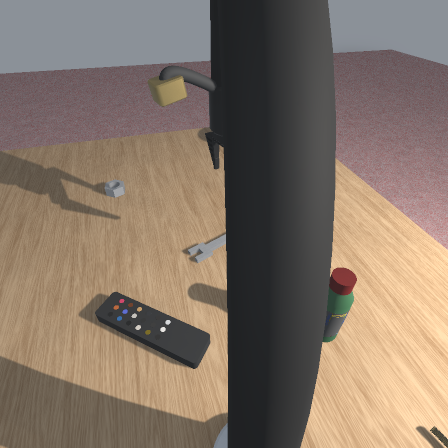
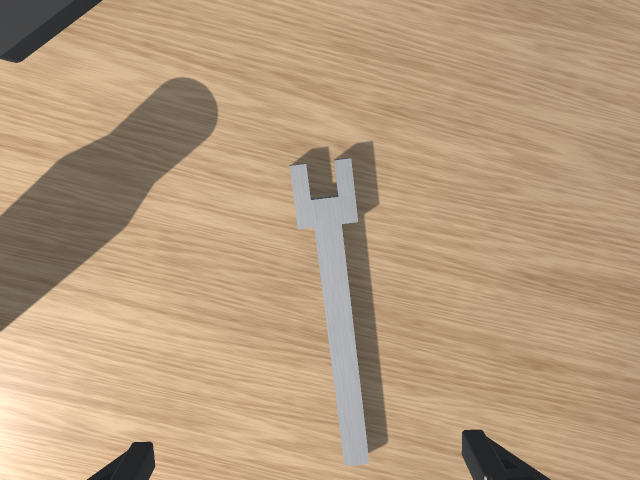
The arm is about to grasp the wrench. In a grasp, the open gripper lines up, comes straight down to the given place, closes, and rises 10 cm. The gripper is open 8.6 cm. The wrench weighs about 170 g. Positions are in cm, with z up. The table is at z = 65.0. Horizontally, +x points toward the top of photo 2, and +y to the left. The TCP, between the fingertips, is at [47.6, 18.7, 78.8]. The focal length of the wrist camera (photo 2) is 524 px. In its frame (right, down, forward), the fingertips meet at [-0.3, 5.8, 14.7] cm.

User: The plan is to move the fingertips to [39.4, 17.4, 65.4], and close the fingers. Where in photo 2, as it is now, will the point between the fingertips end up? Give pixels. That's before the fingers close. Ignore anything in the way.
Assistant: [334, 442]

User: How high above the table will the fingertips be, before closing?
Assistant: 0.4 cm

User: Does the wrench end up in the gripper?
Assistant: Yes.
